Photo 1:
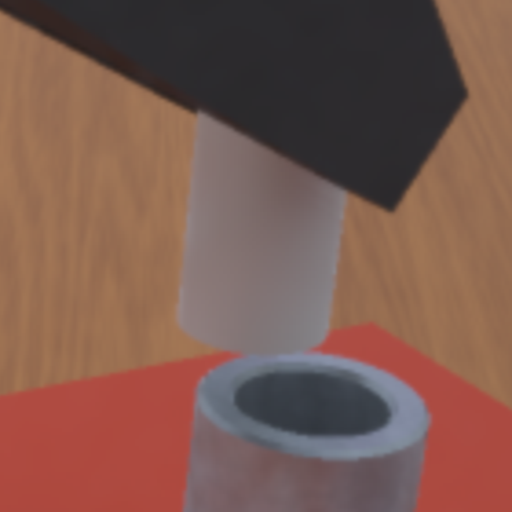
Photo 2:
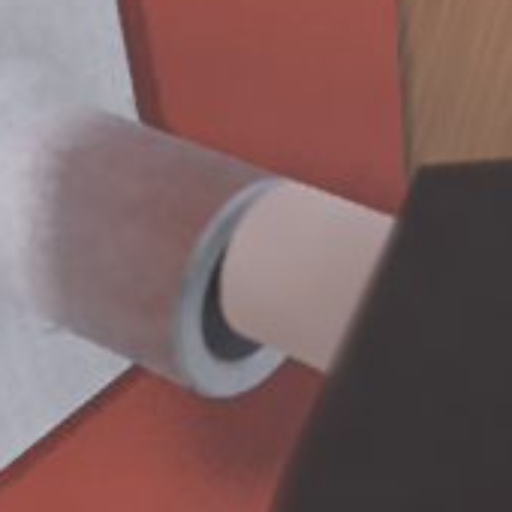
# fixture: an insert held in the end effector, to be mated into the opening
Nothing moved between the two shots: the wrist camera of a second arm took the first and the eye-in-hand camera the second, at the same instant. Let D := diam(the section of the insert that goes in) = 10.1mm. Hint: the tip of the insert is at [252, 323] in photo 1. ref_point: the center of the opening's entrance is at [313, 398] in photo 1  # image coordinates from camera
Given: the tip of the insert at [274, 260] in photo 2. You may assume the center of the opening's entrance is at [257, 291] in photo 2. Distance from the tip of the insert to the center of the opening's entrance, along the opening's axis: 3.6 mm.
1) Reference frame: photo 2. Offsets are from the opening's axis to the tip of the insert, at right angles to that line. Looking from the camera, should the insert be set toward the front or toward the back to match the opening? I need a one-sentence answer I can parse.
It should be set toward the back.
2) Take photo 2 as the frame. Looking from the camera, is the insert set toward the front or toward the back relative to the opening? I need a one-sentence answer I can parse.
It is set toward the front.
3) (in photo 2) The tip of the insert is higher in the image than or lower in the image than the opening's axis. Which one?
Higher
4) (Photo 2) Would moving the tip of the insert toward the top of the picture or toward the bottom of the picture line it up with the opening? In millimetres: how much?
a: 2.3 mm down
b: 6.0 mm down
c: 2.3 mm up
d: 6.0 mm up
a
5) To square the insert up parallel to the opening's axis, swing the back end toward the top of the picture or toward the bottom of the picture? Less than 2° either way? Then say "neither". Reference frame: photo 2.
neither
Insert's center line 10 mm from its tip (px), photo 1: [268, 182]
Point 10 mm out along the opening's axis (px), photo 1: [331, 258]
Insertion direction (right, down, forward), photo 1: [-0.06, 0.90, 0.44]
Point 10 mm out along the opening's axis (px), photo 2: [379, 343]
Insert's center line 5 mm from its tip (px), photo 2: [338, 286]
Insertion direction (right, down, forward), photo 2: [-0.82, -0.36, 0.44]
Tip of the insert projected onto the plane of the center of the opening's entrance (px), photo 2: [230, 242]
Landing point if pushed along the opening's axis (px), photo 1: [246, 372]
